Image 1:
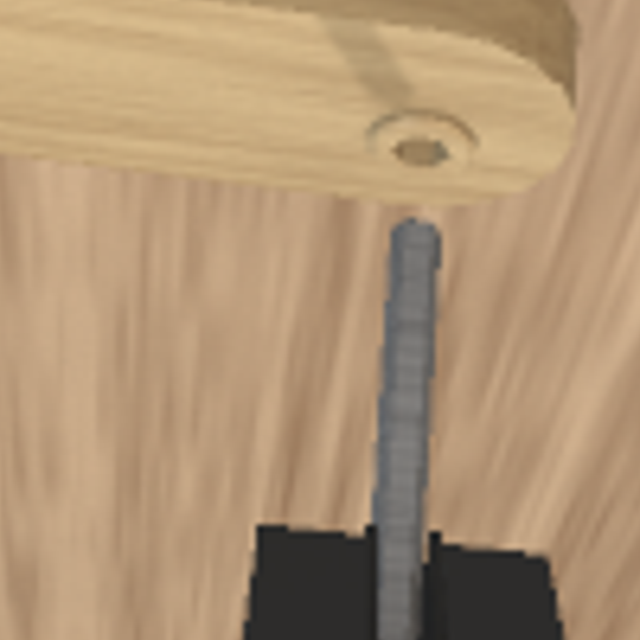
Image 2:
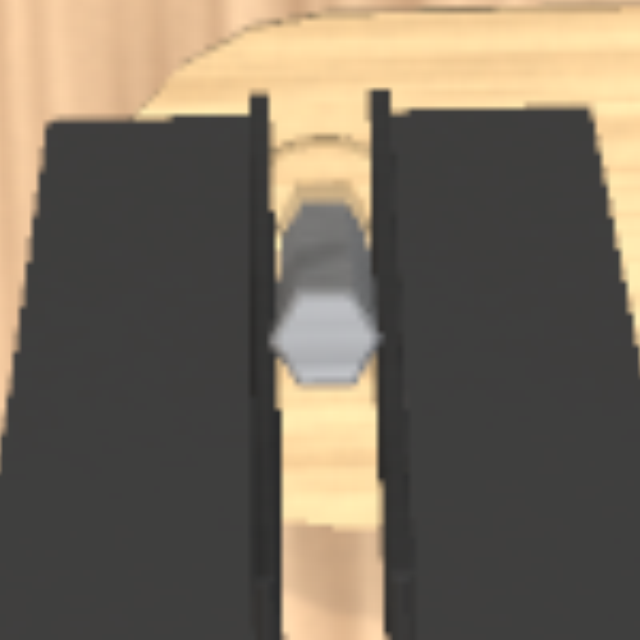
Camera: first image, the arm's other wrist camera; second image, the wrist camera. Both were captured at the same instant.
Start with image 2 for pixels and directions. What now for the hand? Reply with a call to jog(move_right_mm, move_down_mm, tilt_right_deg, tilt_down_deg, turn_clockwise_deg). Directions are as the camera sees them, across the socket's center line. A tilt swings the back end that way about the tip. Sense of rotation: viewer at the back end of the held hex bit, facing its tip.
jog(0.0, 0.0, 0, 0, 0)
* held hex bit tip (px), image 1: (416, 229)
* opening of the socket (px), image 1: (421, 153)
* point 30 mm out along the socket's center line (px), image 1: (396, 539)
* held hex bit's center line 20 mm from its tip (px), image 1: (400, 488)
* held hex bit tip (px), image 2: (324, 238)
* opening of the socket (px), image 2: (324, 226)
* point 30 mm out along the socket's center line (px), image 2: (326, 289)
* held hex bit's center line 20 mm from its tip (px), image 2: (325, 279)
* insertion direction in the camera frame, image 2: [-0.05, -0.07, 1.00]
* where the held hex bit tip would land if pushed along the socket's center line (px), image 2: (324, 227)
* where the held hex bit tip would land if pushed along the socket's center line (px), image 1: (421, 153)
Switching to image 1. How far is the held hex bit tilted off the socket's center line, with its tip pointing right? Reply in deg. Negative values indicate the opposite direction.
0
